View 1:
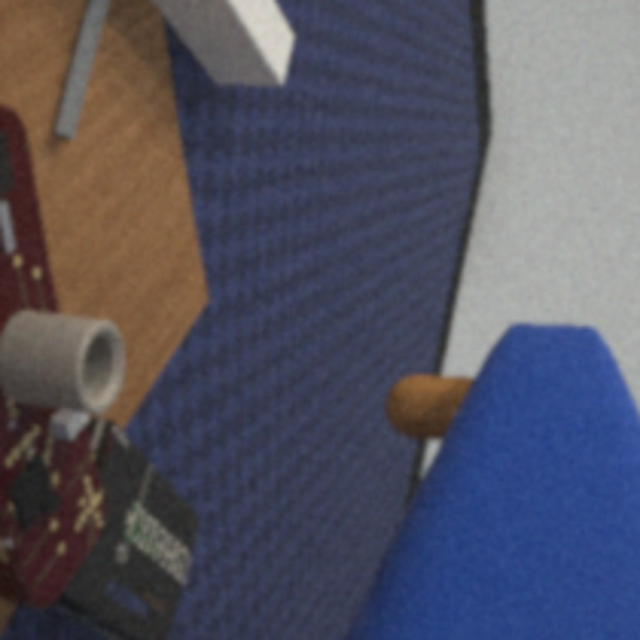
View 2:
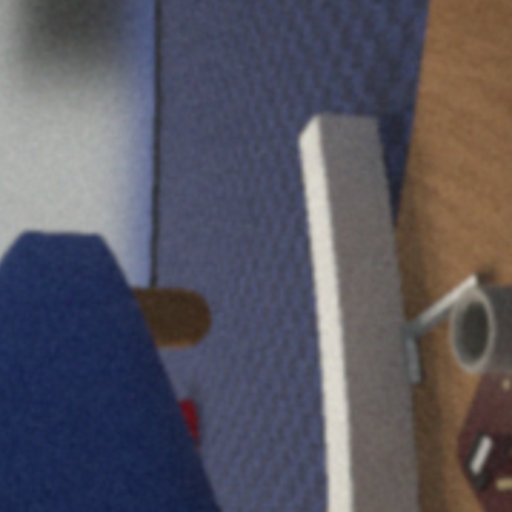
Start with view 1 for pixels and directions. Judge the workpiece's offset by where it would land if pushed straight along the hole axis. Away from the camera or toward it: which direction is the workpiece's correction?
Toward the camera.
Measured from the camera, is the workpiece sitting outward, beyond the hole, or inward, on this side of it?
Outward
